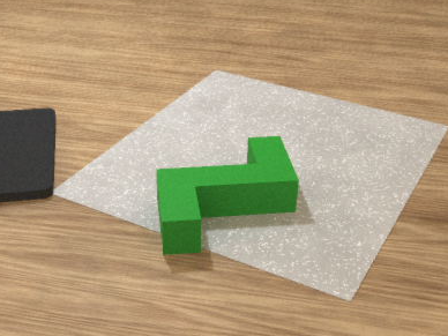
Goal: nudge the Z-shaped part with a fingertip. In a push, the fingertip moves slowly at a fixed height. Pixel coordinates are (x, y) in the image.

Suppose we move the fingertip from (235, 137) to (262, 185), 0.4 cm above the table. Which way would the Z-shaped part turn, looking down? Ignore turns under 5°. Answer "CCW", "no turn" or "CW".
CW
